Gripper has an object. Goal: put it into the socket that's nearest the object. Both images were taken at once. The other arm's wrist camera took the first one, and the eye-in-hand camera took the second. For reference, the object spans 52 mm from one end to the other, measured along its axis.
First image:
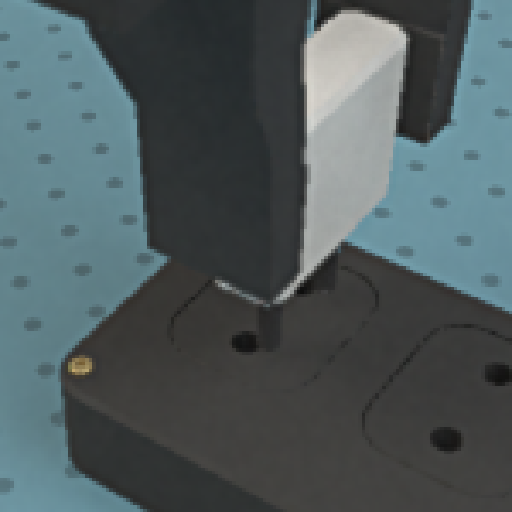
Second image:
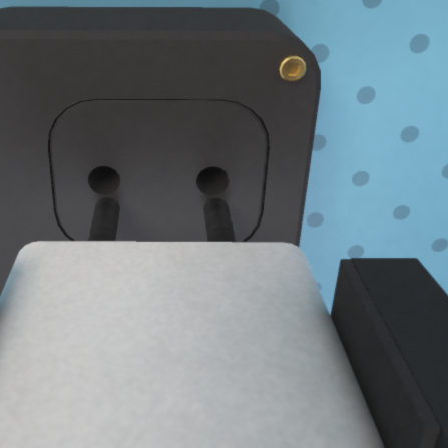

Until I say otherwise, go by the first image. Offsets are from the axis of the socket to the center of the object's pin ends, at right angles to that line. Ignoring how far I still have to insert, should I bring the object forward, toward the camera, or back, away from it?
I should bring it back.

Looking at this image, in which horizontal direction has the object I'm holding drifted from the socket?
To the right.

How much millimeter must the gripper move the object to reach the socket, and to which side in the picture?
4.1 mm to the left

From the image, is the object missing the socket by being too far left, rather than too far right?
No
